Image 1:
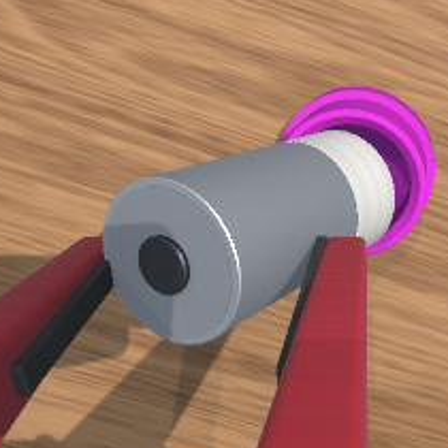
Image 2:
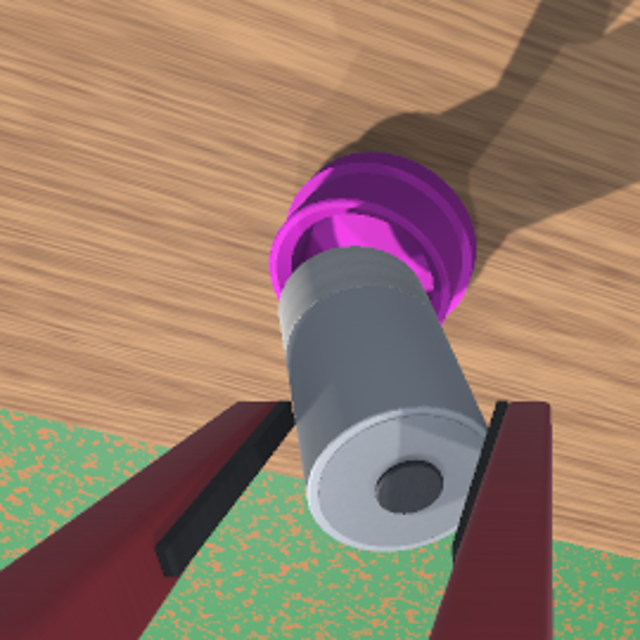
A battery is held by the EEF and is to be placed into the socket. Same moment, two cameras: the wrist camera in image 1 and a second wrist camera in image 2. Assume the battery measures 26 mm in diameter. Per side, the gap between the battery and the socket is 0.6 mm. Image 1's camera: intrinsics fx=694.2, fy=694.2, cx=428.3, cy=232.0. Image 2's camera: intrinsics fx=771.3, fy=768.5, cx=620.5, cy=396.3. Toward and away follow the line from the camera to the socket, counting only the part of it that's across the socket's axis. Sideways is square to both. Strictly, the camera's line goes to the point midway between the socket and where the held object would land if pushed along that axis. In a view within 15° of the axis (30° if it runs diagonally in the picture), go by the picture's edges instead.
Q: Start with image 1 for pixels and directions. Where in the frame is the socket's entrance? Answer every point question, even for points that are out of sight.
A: (349, 186)
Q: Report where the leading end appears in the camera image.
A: (340, 191)
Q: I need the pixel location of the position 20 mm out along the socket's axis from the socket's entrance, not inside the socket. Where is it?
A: (338, 214)
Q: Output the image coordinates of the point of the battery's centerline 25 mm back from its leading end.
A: (268, 221)
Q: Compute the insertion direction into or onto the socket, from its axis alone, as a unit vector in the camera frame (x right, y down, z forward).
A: [0.00, -0.34, 0.94]
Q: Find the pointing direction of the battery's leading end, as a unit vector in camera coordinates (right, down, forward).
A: [0.40, -0.26, 0.88]
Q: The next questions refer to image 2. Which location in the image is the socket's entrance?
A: (360, 285)
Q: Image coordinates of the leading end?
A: (355, 310)
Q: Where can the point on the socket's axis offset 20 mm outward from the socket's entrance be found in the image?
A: (327, 337)
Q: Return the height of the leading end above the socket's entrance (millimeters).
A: 8.0
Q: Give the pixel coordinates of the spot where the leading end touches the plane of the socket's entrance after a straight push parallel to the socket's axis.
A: (367, 290)
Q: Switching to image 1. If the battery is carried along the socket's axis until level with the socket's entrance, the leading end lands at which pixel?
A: (344, 181)
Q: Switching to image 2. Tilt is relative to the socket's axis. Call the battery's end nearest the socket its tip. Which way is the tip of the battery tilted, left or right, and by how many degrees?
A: Left, 20.4 degrees
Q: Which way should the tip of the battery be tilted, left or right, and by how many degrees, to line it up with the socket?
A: Right, 20.4 degrees
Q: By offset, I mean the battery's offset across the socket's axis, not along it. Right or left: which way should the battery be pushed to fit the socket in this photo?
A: It should be pushed to the left.
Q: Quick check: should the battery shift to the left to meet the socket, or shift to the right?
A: It should shift to the left.
